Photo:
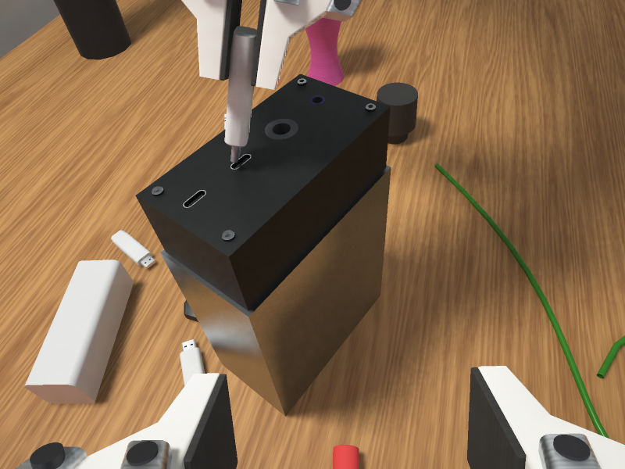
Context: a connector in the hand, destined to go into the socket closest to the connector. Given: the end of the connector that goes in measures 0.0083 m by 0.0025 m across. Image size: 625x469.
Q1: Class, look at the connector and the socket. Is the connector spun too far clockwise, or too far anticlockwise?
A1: anticlockwise
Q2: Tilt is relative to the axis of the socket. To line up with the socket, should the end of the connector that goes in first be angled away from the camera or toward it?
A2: away
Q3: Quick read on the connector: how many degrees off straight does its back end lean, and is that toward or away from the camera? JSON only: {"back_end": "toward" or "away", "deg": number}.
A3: {"back_end": "away", "deg": 8}
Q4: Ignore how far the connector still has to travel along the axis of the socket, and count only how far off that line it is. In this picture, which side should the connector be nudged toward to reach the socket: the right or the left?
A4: It should be nudged toward the right.
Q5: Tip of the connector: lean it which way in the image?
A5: Right
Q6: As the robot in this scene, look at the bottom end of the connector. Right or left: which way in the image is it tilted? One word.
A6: left
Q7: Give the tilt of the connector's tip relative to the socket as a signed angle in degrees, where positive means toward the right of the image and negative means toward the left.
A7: -17°
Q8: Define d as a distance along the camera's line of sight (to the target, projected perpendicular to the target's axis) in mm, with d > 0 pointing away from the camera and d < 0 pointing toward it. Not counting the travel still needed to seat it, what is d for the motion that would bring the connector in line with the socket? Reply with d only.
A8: 1
